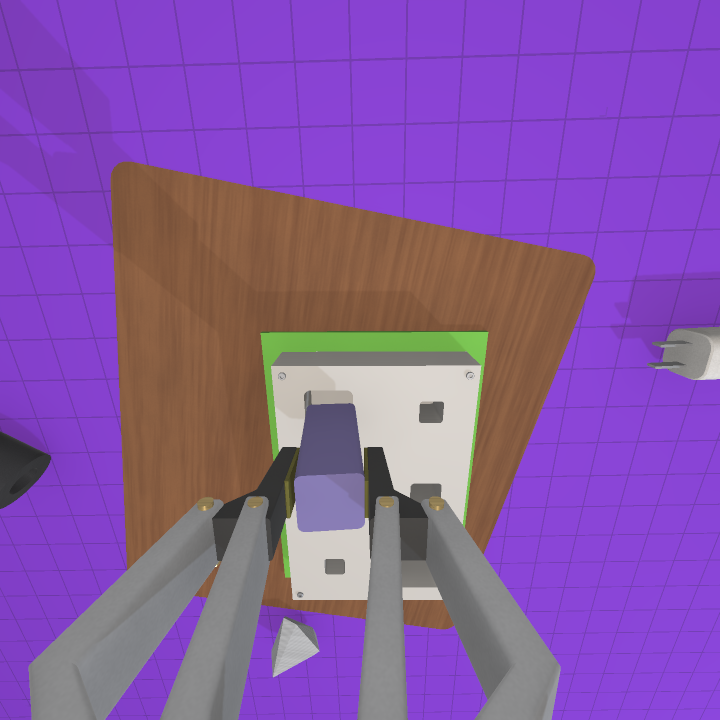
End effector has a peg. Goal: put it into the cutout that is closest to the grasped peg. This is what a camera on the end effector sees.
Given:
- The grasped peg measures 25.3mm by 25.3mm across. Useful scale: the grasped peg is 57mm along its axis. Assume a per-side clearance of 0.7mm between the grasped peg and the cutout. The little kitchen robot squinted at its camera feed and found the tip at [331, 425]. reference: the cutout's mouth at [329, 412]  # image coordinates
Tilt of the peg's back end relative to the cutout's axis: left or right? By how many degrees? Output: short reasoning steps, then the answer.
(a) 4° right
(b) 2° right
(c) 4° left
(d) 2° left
Tip at [331, 425]
50 mm back along its center line: [330, 490]
If it were straight, that would be at [320, 490]
The difference has a component of 9.7 px right
At about 2.59 px/mm, that's 9.7 / 2.59 = 3.7 mm
Its back end leans asin(3.7 / 50) = 4° that way, so its tip points left
Answer: a

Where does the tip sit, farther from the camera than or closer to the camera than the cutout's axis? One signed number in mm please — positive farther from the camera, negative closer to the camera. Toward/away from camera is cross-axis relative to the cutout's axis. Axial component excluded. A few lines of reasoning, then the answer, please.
Tip at [331, 425], cutout at [329, 412]
Gap along the axis ≈ 9.4 mm
Pushed straight in, it lands at [333, 417]
Its miss has a component of 3.6 px farther from the camera
Scale that way ≈ 1.62 px/mm
Offset = 3.6 / 1.62 = 2.2 mm
Answer: +2.2
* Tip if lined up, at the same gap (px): [327, 421]
